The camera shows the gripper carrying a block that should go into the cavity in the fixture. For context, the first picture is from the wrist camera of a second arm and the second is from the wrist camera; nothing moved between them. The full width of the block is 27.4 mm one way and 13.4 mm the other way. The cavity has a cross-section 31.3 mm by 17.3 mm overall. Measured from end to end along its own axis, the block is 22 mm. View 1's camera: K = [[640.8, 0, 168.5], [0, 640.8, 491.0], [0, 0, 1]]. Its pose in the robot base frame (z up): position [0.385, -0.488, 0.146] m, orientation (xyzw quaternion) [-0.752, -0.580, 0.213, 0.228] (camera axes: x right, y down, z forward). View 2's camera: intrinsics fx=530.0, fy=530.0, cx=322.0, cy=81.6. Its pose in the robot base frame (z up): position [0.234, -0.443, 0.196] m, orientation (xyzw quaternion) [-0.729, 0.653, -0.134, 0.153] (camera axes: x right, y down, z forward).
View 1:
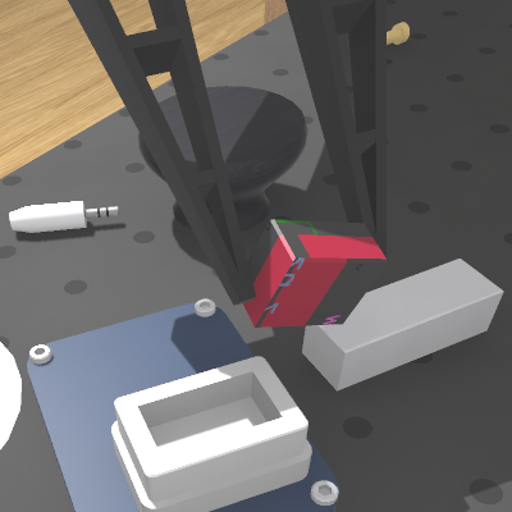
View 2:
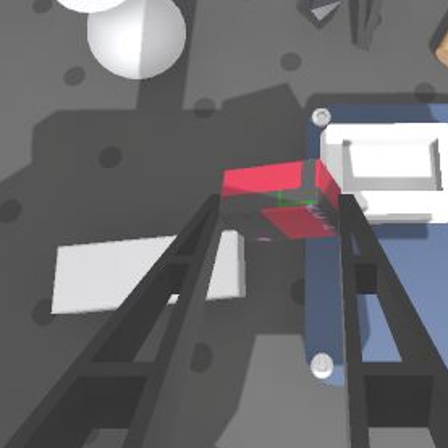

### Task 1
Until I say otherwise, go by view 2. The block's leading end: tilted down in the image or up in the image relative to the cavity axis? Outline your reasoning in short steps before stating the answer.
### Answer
Leading end at (296, 216)
20 mm back along its center line: (270, 189)
If it were straight, that would be at (292, 203)
The difference has a component of 15.6 px up in the image
At about 3.88 px/mm, that's 15.6 / 3.88 = 4.0 mm
Its top leans asin(4.0 / 20) = 12° that way, so its leading end points down in the image
So: down
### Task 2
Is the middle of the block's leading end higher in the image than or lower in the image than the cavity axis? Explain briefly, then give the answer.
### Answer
Leading end at (296, 216), cavity at (391, 164)
Gap along the axis ≈ 8.9 mm
Pushed straight in, it lands at (298, 221)
Its miss has a component of 57.4 px down in the image
Scale that way ≈ 3.2 px/mm
Offset = 57.4 / 3.2 = 17.9 mm
So: lower
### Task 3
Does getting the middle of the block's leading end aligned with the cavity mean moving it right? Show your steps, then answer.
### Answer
Leading end at (296, 216), cavity at (391, 164)
Gap along the axis ≈ 8.9 mm
Pushed straight in, it lands at (298, 221)
Its miss has a component of 94.3 px left
Scale that way ≈ 3.2 px/mm
Offset = 94.3 / 3.2 = 29.5 mm
So: yes
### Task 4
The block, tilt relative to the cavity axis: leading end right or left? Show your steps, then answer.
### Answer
Leading end at (296, 216)
20 mm back along its center line: (270, 189)
If it were straight, that would be at (292, 203)
The difference has a component of 23.4 px left
At about 3.86 px/mm, that's 23.4 / 3.86 = 6.1 mm
Its top leans asin(6.1 / 20) = 18° that way, so its leading end points right
So: right
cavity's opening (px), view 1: (209, 411)
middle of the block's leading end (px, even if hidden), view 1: (288, 308)
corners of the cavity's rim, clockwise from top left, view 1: (137, 406), (252, 371), (282, 417), (160, 455)
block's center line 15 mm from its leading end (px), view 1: (317, 262)
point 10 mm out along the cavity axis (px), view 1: (208, 381)
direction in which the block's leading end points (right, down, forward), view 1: [-0.30, 0.49, 0.82]
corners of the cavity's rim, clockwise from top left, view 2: (341, 138), (438, 137), (443, 190), (342, 191)
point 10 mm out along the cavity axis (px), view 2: (395, 155)
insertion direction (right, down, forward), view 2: [0.00, 0.40, 0.92]
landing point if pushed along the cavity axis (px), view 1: (285, 335)
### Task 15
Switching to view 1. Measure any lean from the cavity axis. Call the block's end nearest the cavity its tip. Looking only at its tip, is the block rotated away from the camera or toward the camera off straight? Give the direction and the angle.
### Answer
Away from the camera, 3°
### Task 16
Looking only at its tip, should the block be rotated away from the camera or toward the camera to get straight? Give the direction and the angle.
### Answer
Toward the camera, 3°
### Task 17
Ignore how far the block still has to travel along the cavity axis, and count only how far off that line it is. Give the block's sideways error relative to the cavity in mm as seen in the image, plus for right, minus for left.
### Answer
+18.3 mm
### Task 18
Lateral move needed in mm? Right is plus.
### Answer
-18.3 mm
